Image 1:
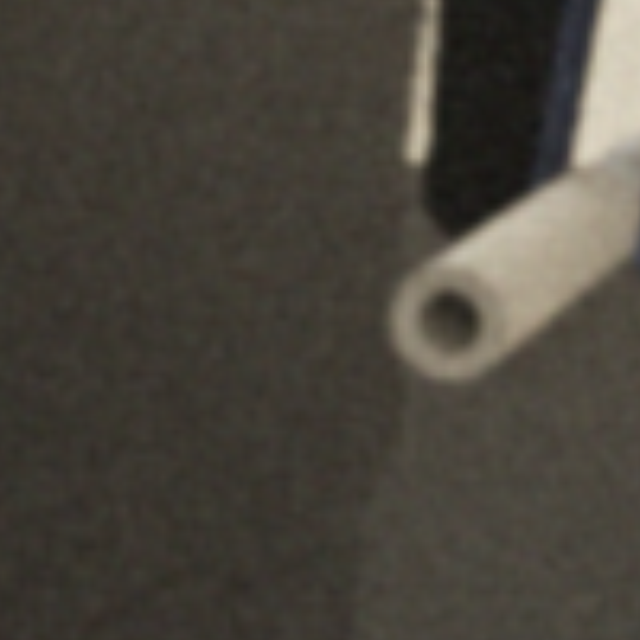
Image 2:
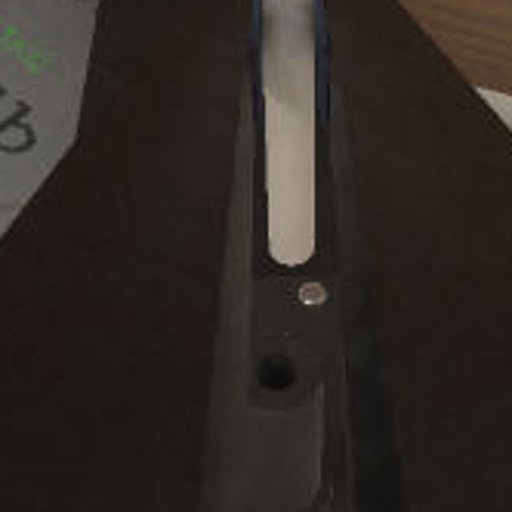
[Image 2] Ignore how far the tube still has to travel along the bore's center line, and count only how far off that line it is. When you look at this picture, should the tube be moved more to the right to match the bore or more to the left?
left

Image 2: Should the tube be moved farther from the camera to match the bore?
No

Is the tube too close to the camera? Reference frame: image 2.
No.

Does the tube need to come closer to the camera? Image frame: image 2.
Yes.
